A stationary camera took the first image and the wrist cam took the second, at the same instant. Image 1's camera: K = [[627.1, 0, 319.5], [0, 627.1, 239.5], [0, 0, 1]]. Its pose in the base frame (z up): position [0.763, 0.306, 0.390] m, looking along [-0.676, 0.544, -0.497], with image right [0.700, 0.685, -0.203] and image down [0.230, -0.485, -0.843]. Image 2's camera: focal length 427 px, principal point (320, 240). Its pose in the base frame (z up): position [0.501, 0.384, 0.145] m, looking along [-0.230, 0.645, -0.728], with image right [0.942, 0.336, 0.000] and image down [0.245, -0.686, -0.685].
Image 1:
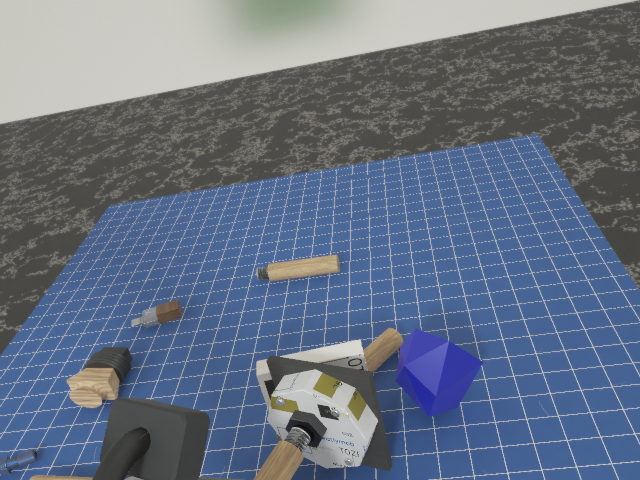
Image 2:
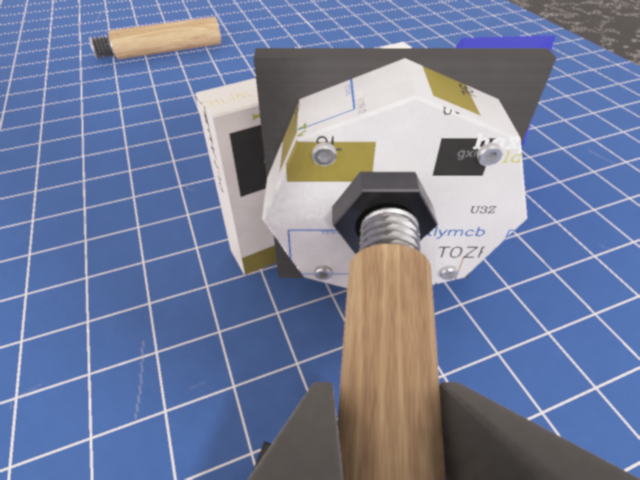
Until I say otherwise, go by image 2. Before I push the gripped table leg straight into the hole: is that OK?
No. Swing the gripped table leg's back end 7° to the right and 3° toward the viewer, pivoting on its tip. Shift the gripped table leg 1 mm to the left and 3 mm away from the viewer. Then guide it straight in.

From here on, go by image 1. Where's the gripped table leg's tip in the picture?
(301, 434)

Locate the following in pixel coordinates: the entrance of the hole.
(303, 433)

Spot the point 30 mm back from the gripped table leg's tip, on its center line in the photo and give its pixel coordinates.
(278, 469)

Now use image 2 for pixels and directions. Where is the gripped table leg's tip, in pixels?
(389, 226)

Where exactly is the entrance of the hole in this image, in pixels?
(385, 225)

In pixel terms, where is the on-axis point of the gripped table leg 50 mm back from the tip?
(388, 414)

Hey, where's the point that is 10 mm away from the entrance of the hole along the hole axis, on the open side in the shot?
(389, 252)

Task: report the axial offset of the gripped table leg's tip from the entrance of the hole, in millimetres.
3 mm

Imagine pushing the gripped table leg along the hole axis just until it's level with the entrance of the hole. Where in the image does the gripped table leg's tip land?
(388, 218)

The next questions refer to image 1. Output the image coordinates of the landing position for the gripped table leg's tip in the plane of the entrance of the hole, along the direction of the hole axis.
(303, 430)
